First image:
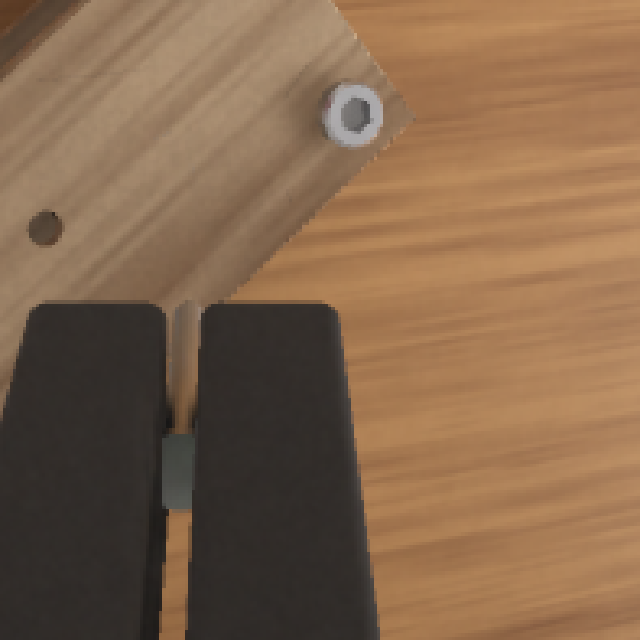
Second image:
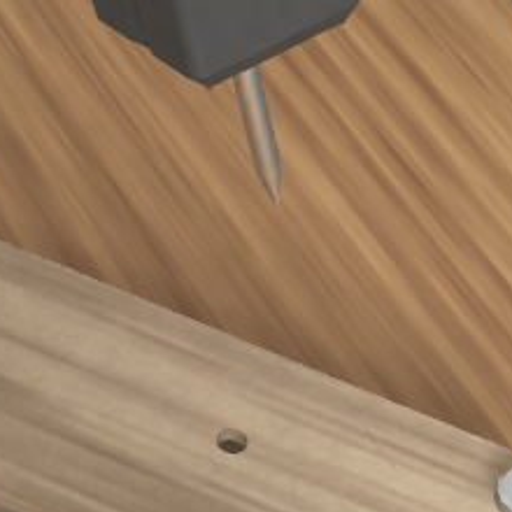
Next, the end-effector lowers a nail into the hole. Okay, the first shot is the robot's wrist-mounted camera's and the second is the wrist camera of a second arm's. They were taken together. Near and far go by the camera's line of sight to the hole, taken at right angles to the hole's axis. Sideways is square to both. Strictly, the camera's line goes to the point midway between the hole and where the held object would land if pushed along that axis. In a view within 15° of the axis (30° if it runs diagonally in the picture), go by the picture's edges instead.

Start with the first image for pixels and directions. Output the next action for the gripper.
Tilt the nail's rear end 20° up in the image and 17° farther from the camera, pivoting on its tip. Then guide it straight in.
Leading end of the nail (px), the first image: (190, 299)
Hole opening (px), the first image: (45, 229)
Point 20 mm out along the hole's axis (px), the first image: (125, 265)
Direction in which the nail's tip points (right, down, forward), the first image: [0.00, -0.31, 0.95]
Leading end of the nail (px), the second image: (277, 205)
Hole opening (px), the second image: (232, 441)
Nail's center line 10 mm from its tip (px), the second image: (252, 102)
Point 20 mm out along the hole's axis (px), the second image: (259, 308)
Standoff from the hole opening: 33.6 mm
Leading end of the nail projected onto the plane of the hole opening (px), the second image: (228, 442)
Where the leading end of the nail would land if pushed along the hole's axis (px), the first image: (46, 233)
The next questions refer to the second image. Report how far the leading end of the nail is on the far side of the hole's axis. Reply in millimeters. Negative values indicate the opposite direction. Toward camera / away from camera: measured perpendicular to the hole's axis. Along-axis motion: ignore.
-0.3
